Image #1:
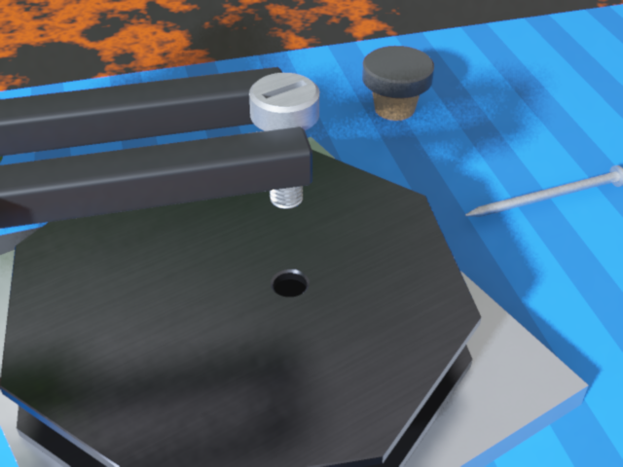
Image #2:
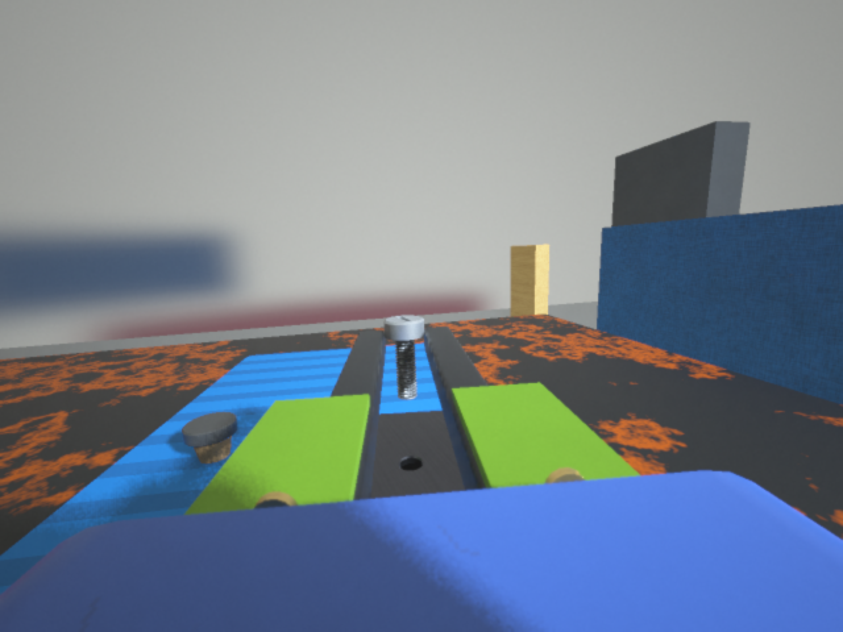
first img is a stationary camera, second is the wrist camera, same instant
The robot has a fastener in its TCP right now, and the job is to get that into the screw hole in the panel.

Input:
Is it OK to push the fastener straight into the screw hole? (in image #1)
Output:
Yes. It's lined up and straight, so push it straight in.
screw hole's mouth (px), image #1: (289, 283)
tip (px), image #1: (286, 198)
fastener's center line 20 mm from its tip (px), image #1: (285, 144)
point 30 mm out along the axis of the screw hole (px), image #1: (288, 214)
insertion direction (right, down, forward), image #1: [0.00, 0.74, 0.67]
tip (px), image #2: (407, 396)
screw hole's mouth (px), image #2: (410, 463)
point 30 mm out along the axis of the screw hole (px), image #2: (408, 408)
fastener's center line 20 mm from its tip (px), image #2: (405, 356)
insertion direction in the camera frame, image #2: [0.04, 0.98, 0.19]
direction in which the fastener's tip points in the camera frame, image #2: [0.04, 0.98, 0.18]
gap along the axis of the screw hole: 36.5 mm
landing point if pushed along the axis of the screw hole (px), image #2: (410, 463)
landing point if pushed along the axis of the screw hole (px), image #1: (288, 283)
